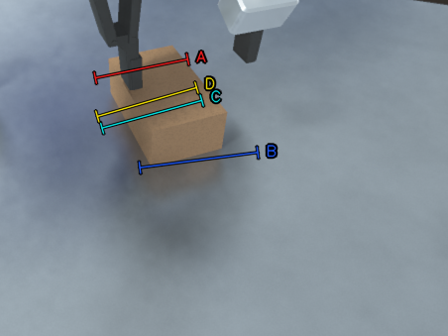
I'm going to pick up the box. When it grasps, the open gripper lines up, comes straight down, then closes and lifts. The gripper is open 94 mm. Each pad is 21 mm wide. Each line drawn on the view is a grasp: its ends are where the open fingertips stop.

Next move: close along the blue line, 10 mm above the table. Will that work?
No.
